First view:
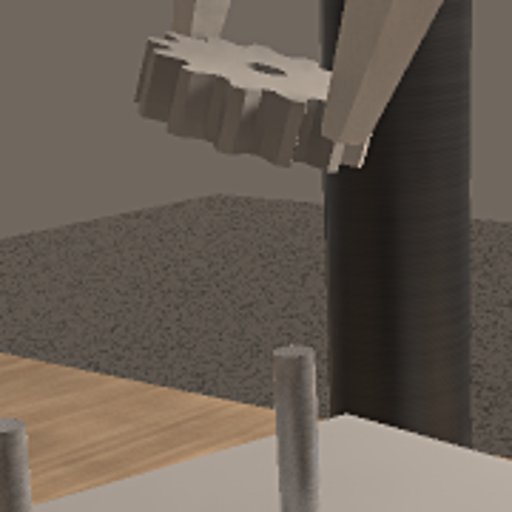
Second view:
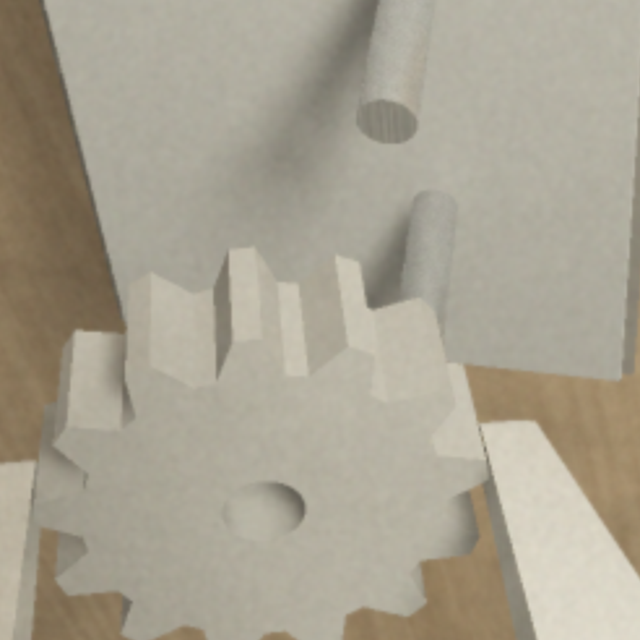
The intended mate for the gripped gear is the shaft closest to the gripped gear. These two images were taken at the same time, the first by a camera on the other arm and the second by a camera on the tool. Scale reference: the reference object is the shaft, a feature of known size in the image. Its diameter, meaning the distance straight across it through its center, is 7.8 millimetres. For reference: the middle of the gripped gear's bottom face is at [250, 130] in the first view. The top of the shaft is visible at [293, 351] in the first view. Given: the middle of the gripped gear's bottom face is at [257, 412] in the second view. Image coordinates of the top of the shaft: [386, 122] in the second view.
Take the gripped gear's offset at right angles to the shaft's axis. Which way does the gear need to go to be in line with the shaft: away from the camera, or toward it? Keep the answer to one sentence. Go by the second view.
It needs to go toward the camera.
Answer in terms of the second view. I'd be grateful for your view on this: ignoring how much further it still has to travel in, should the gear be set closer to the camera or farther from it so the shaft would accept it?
closer
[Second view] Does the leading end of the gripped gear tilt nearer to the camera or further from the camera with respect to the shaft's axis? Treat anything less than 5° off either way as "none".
further
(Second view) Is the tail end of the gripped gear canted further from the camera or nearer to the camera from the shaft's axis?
nearer
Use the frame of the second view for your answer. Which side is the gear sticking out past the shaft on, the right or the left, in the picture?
left
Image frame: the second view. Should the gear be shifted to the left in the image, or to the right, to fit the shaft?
It should be shifted to the right.
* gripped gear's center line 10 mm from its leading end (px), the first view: [263, 78]
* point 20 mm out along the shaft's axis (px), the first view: [288, 245]
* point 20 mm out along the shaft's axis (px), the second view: [364, 252]
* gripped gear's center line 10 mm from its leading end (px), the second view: [262, 495]
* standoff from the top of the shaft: 40.5 mm
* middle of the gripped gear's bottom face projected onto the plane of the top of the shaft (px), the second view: [321, 122]
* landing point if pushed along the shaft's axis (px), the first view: [261, 345]
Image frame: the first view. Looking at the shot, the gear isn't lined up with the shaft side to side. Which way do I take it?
Right
